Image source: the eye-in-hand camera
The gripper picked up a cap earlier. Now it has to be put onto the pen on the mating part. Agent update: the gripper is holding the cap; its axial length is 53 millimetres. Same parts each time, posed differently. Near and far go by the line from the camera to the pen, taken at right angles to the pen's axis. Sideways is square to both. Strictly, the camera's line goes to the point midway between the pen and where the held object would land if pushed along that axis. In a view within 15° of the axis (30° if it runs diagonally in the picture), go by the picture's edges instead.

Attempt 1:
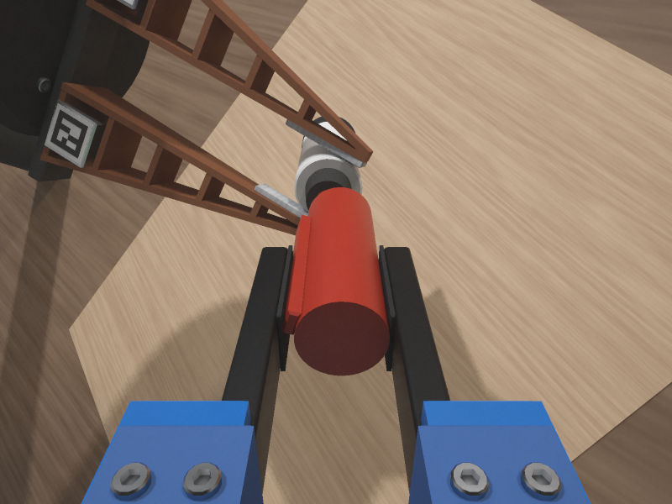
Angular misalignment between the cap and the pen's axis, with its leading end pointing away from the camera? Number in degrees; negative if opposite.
0
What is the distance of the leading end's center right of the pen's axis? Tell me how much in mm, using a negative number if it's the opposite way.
3.5
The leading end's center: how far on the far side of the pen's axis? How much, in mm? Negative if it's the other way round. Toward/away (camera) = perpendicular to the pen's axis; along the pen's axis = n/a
-1.5
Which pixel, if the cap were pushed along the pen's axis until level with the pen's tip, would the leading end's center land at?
(339, 205)
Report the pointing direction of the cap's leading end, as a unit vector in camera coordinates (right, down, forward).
[0.00, -0.50, 0.87]

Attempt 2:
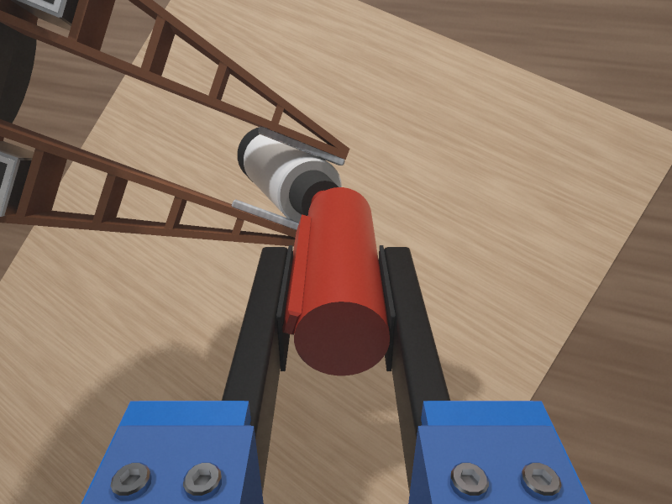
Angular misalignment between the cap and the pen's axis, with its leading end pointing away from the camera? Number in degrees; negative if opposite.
16
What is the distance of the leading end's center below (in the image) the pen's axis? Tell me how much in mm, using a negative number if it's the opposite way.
-0.1
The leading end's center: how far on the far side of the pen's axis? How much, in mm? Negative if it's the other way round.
-0.1
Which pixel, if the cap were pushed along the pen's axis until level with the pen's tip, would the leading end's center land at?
(330, 208)
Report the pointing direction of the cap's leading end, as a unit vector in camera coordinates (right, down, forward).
[0.00, -0.50, 0.87]

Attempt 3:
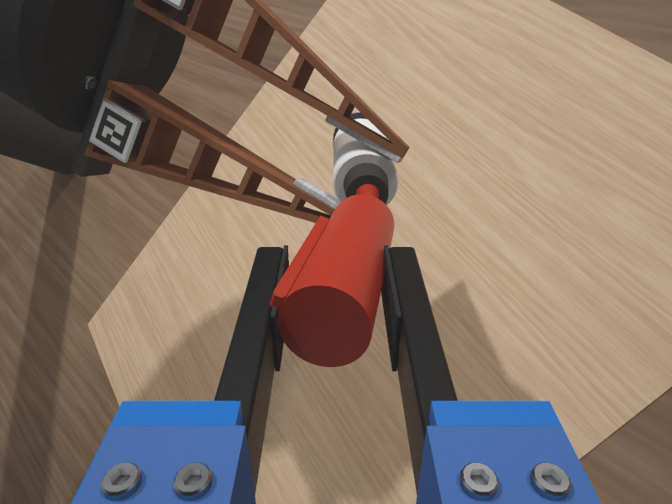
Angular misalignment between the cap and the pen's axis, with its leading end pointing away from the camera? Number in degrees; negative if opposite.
7
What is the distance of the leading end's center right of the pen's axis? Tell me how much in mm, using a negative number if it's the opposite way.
-2.4
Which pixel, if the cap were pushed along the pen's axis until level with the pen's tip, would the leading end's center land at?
(360, 202)
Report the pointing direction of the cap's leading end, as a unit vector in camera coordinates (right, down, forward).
[0.19, -0.41, 0.89]

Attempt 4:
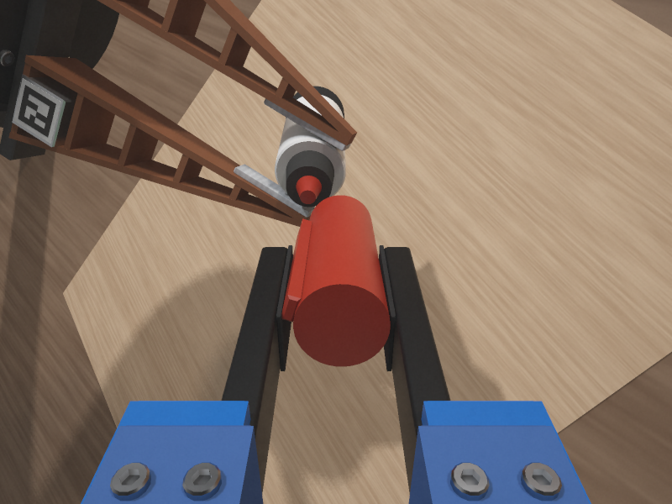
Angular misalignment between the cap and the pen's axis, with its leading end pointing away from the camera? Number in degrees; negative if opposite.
12
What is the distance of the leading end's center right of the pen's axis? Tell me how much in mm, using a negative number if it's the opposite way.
9.5
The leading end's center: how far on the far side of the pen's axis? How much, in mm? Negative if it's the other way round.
6.0
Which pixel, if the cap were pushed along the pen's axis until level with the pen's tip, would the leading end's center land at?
(340, 216)
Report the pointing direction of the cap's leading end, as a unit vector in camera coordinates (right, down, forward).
[0.00, -0.41, 0.91]
